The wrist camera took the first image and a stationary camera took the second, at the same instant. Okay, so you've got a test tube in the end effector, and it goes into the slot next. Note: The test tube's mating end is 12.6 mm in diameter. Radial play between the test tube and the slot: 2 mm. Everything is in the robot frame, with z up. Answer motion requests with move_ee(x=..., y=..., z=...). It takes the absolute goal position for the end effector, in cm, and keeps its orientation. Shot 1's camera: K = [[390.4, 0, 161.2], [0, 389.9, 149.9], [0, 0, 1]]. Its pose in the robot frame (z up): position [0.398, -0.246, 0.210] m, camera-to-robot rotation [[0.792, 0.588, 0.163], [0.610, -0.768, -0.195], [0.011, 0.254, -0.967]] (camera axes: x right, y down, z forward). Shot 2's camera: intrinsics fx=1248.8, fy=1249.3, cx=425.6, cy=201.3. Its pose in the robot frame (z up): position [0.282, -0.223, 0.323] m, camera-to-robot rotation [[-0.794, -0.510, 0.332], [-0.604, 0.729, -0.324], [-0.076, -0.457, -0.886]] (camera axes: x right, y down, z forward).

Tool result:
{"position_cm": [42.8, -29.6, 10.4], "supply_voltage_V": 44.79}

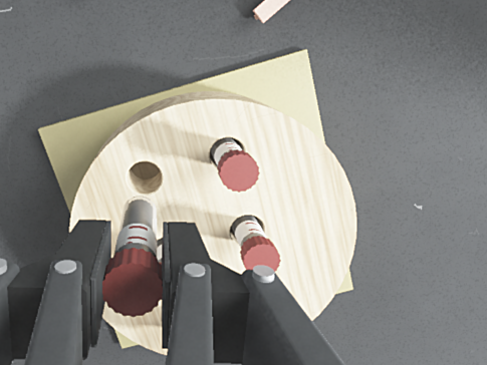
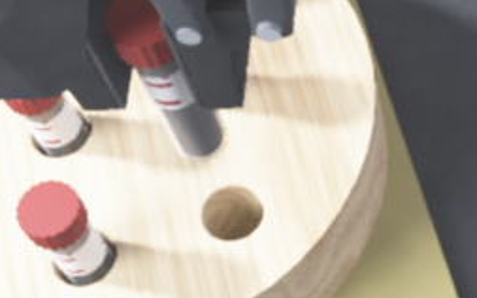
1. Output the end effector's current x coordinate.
42.8

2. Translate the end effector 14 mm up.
move_ee(x=42.8, y=-29.6, z=11.8)
